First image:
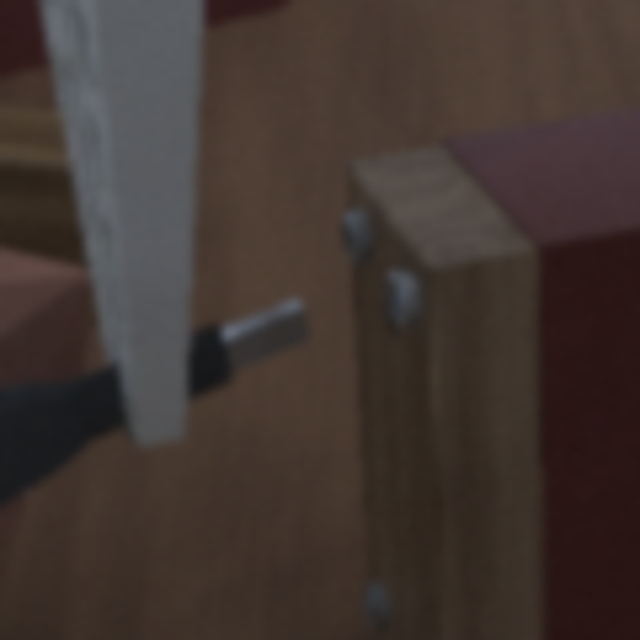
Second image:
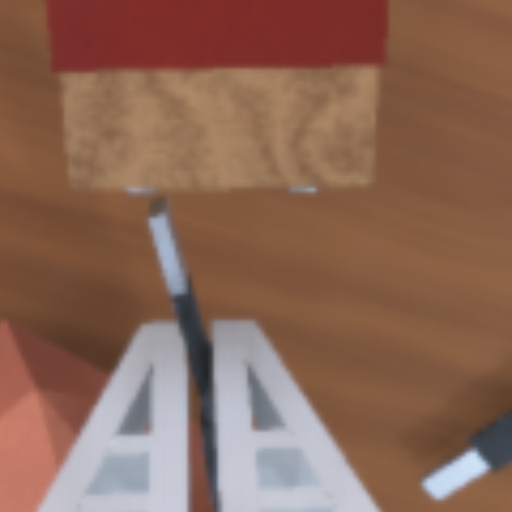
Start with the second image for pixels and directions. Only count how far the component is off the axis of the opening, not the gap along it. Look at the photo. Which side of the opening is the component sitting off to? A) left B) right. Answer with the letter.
A

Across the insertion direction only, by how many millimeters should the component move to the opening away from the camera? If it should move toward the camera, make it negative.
-3.3 mm

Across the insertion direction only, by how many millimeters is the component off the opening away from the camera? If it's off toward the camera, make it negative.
+3.3 mm

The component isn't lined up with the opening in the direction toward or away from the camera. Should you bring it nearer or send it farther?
Nearer

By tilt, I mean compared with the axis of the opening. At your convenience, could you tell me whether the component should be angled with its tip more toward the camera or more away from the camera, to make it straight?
Away

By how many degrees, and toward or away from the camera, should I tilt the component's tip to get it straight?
6 degrees, away from the camera.

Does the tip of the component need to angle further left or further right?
Further right

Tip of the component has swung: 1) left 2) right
1

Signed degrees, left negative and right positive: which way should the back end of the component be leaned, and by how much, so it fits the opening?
-12°
